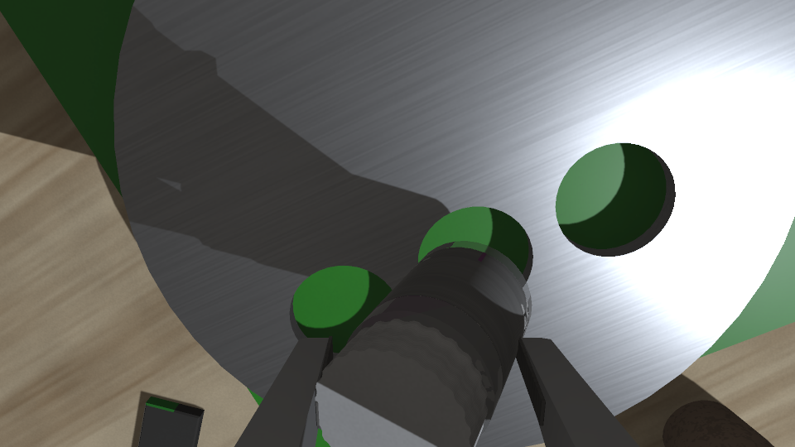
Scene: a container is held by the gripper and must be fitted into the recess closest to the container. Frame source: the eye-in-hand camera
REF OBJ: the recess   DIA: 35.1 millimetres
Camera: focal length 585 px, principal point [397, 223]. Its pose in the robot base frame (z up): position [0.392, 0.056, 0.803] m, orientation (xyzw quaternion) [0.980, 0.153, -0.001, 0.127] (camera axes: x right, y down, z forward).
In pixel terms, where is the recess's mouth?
[475, 261]

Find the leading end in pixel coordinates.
[471, 296]

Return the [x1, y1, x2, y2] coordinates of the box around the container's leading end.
[420, 245, 525, 344]

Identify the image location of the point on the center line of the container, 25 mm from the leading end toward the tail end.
[443, 339]

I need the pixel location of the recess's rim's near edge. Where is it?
[460, 209]

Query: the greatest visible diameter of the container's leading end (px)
110

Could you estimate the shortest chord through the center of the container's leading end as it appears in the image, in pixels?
94

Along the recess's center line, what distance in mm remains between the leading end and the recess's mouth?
18 mm

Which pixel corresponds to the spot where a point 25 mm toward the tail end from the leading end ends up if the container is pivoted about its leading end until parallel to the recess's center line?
[483, 343]

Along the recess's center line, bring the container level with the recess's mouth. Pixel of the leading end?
[464, 269]

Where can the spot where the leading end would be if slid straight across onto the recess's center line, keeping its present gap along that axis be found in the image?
[483, 287]

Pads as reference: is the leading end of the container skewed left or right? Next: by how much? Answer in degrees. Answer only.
22 degrees right

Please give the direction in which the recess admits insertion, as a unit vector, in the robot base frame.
[-0.06, 0.07, -1.00]

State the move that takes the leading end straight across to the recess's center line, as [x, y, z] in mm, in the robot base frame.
[2.3, 3.7, 0.1]

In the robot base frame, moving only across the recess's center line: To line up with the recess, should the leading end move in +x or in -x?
+x

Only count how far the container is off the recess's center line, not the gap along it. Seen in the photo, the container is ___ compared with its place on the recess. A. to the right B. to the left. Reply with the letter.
B

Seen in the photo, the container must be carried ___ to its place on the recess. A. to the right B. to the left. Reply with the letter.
A

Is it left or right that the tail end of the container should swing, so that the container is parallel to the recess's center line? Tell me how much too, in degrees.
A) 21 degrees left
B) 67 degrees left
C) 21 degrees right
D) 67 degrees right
C

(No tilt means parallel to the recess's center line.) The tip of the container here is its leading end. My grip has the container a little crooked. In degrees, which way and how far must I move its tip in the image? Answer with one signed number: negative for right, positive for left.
21°

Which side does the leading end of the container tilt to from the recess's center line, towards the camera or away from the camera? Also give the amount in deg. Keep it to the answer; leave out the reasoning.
7 degrees away

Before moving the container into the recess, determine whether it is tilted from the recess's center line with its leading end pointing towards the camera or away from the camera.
away

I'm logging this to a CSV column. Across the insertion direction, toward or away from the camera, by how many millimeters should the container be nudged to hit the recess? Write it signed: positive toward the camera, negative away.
2

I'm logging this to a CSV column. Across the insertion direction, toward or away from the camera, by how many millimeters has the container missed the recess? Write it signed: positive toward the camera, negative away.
-2
